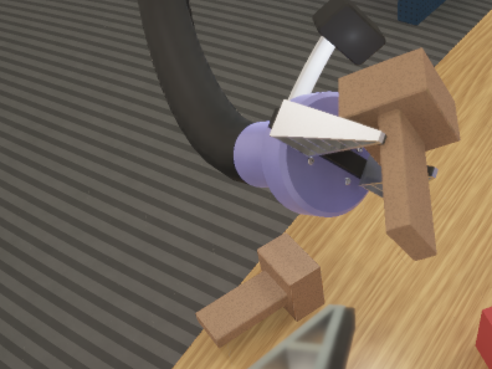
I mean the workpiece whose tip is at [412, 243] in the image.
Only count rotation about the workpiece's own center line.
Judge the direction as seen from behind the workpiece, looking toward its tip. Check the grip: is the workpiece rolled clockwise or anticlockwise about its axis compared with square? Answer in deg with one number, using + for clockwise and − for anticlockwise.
-16.3
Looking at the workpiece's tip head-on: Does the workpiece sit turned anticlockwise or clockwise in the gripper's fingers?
clockwise
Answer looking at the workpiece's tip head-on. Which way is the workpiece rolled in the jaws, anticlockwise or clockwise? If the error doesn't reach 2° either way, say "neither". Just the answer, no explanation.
clockwise
